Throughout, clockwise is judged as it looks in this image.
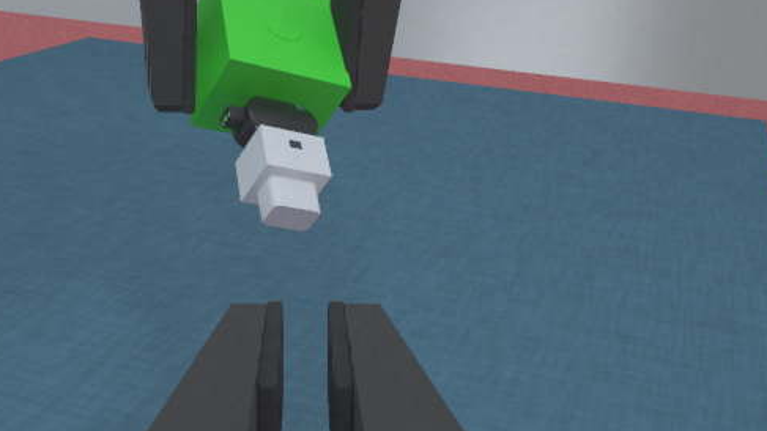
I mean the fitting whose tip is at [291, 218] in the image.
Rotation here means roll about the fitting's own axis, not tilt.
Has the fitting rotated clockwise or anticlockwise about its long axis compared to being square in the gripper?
clockwise
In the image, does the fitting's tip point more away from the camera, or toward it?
toward
